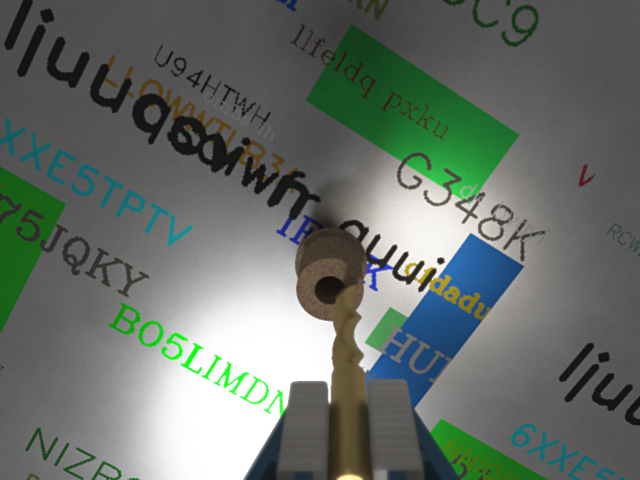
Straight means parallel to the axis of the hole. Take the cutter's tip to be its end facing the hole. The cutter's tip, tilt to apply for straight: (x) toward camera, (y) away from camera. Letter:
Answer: y
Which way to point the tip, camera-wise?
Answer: Away from the camera.
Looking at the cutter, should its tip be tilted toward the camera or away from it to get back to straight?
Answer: away
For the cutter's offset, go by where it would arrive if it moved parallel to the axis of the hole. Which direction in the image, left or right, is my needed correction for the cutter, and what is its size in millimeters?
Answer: Left, 5.5 mm
